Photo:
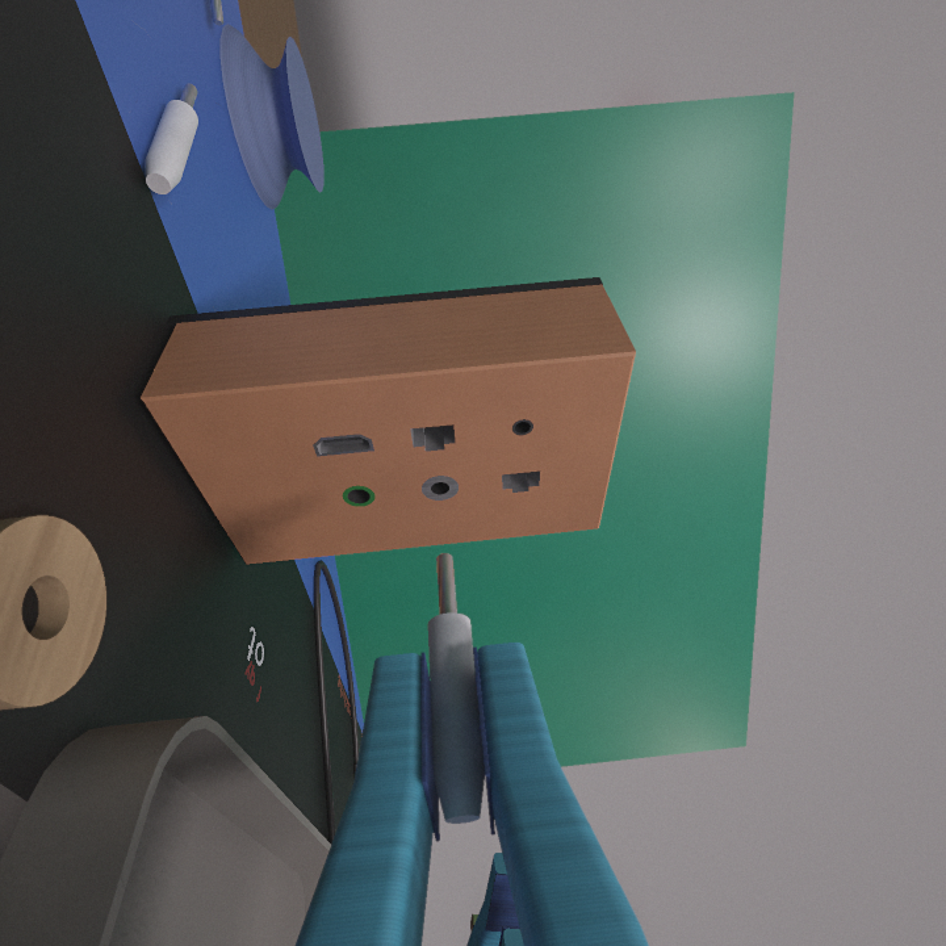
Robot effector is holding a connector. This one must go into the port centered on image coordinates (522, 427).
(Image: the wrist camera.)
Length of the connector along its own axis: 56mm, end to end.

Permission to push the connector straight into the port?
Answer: No. Move the connector 25.4 mm right and 3.1 mm closer to the camera. Then guide it straight in.
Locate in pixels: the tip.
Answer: (444,556)
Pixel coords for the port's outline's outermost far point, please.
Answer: (523,433)
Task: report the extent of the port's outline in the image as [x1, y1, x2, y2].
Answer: [515, 421, 530, 433]
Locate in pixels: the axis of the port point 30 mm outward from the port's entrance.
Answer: (541,508)
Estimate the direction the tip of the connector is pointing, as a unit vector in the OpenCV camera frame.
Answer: [-0.09, -0.74, 0.67]
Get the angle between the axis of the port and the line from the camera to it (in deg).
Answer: 43.7
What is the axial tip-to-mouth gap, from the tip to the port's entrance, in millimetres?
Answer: 38.0
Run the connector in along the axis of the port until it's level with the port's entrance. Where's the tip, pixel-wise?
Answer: (436,447)
